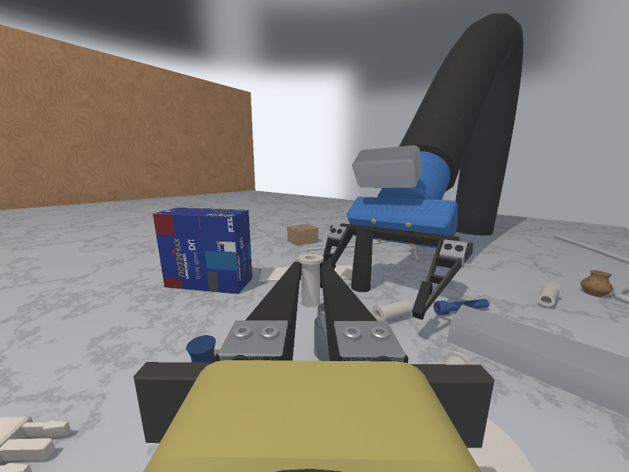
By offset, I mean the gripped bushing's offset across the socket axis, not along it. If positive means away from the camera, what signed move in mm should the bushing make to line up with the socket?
+2.8 mm

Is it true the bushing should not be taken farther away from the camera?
No

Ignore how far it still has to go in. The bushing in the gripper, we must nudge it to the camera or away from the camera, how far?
Away from the camera, 2.8 mm.

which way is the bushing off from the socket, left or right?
left

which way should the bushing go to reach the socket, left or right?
right

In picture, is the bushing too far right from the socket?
No
